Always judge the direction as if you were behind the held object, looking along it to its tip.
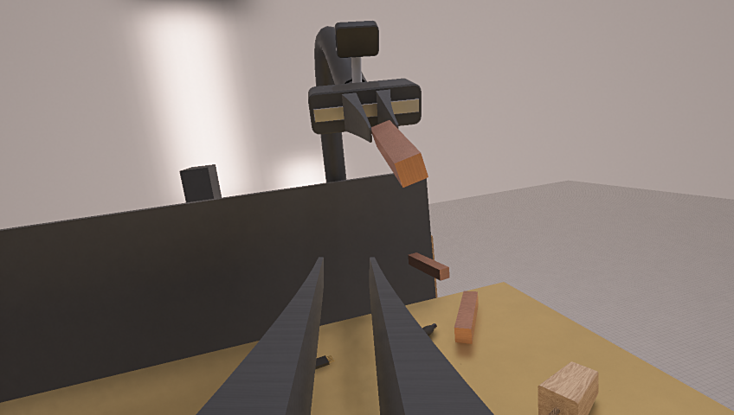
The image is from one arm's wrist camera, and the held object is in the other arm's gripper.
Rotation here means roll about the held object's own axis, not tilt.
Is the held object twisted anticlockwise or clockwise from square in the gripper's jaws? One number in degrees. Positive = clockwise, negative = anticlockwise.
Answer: 16
